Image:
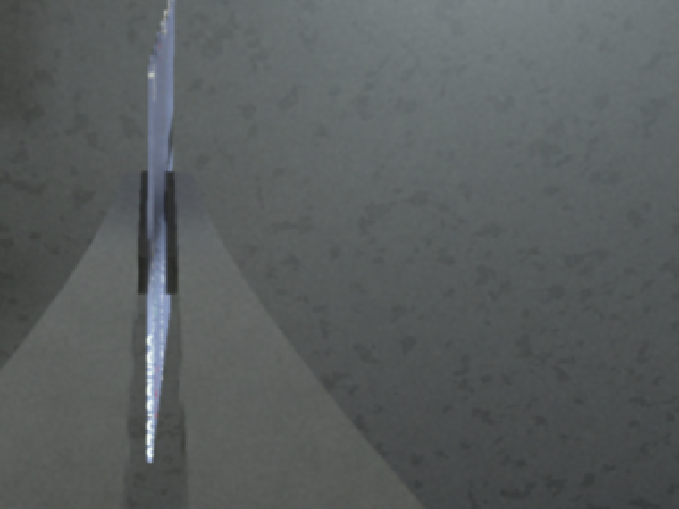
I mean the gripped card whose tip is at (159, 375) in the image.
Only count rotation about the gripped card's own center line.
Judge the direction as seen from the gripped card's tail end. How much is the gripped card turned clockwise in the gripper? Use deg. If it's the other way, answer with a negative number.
5
